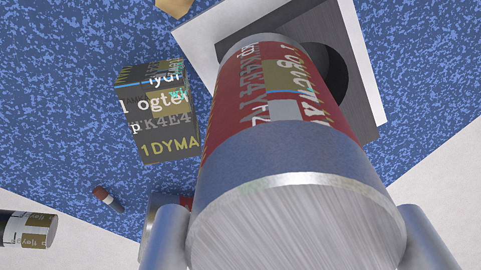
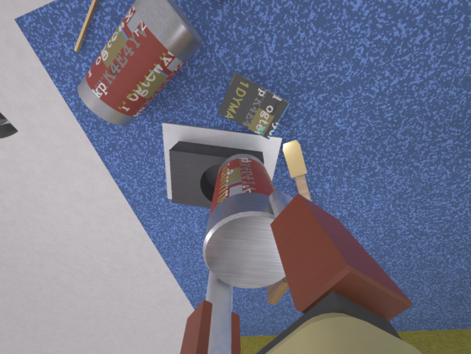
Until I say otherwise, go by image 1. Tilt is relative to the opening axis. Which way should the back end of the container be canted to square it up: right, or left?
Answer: It should be canted right.
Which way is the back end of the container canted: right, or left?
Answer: It's canted left.
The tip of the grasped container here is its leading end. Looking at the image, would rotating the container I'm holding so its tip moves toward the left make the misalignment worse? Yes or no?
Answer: No
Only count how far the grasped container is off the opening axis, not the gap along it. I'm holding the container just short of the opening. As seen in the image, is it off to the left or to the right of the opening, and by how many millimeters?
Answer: To the left, 29.7 mm
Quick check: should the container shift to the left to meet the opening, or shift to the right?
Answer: It should shift to the right.
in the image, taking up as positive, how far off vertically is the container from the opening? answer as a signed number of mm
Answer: +11.0 mm
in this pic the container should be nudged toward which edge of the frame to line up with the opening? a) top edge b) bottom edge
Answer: b
